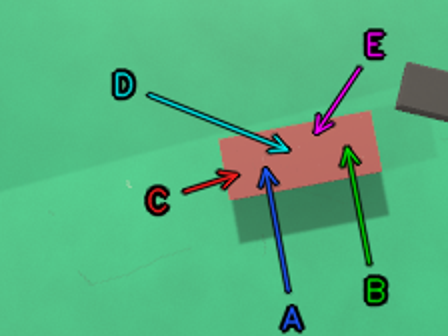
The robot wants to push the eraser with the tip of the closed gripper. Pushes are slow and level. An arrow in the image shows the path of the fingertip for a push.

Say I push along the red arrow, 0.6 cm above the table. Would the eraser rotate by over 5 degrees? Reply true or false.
false

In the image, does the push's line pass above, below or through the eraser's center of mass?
Through it

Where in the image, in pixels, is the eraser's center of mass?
[300, 156]

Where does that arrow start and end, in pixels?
From [184, 191] to [236, 175]
